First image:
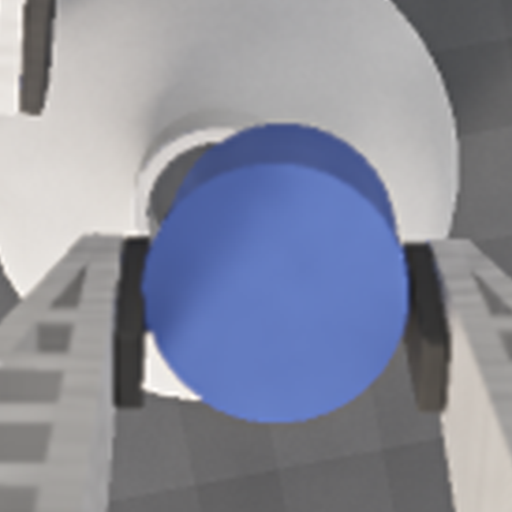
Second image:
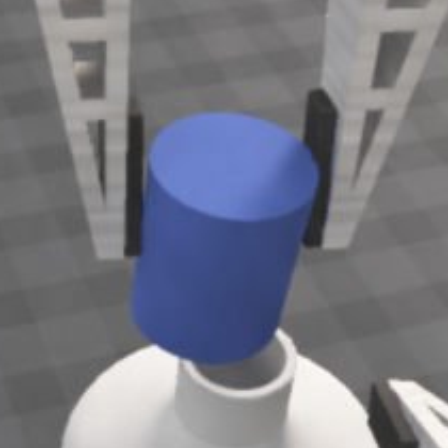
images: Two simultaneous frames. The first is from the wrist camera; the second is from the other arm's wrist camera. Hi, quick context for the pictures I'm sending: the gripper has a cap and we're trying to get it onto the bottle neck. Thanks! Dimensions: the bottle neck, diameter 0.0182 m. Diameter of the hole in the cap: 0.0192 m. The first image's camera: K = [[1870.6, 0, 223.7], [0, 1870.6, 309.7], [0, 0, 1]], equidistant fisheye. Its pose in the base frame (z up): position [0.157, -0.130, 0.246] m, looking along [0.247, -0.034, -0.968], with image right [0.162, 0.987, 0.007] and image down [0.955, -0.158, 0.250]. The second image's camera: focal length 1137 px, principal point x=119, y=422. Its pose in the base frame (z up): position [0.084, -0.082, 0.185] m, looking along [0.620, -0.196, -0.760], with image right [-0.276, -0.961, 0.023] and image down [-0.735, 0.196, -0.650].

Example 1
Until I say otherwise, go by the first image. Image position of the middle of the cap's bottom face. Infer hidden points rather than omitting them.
x=283, y=235
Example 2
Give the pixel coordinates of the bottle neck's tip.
x=220, y=214
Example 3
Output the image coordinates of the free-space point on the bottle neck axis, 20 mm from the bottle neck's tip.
x=221, y=258
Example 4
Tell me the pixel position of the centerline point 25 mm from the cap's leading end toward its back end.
x=275, y=291
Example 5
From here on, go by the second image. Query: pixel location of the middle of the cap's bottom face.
x=204, y=310
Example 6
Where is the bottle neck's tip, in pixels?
x=238, y=354
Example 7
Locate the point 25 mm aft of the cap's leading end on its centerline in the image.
x=232, y=172
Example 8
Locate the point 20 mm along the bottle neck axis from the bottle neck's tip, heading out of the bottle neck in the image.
x=252, y=254
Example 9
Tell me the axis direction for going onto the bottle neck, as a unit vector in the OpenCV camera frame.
[-0.02, 0.65, 0.76]
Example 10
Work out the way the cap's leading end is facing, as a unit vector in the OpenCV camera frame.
[-0.09, 0.63, 0.77]
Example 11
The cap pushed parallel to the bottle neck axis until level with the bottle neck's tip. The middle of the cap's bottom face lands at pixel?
x=199, y=356
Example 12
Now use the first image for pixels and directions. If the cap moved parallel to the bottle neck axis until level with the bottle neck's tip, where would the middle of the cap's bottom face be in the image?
x=279, y=215
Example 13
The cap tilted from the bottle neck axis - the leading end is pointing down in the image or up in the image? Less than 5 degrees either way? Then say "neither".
neither
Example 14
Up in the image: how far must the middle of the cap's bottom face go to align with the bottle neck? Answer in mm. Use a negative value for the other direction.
0
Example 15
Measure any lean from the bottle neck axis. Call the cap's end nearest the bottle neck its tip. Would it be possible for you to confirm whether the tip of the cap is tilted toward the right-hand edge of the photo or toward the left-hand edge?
It is tilted toward the right-hand edge.
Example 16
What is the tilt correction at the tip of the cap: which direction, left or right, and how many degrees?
Left, 3.6°
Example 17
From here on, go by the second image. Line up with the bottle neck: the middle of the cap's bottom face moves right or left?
Right
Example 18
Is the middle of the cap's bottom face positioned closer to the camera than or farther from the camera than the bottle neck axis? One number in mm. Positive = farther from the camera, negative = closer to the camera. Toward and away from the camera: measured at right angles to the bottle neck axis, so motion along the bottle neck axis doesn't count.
-1
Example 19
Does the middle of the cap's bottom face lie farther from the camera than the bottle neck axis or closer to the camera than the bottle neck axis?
Closer
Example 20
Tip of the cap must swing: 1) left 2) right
2
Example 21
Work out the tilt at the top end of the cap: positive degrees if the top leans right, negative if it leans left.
+3.8°
